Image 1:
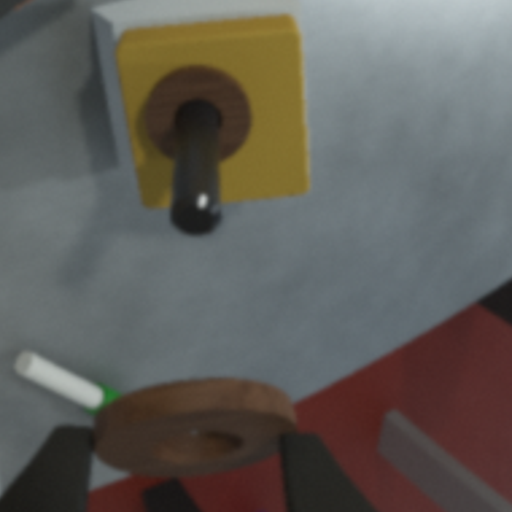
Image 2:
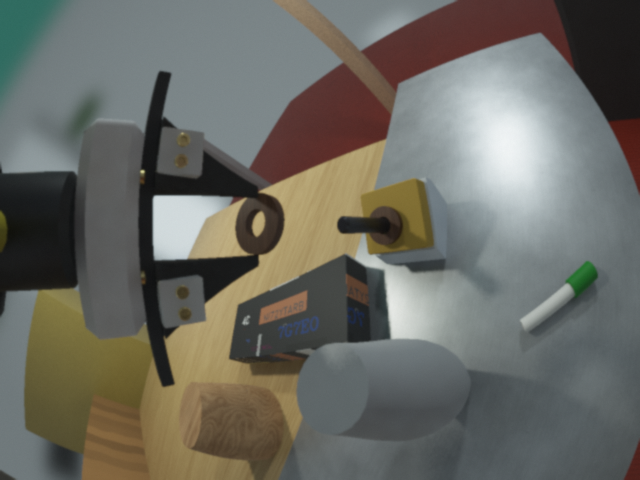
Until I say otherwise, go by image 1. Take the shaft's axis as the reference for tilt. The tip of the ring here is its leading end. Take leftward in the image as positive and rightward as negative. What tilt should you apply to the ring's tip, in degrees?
-8°
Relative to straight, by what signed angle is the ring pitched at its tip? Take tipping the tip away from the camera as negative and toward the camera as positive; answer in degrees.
+15°
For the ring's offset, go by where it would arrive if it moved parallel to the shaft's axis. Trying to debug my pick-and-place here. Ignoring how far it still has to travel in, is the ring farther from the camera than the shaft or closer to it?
Closer
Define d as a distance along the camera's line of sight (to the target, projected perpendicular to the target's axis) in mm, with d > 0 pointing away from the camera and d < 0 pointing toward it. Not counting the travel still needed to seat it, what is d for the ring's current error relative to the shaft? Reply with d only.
-1.8
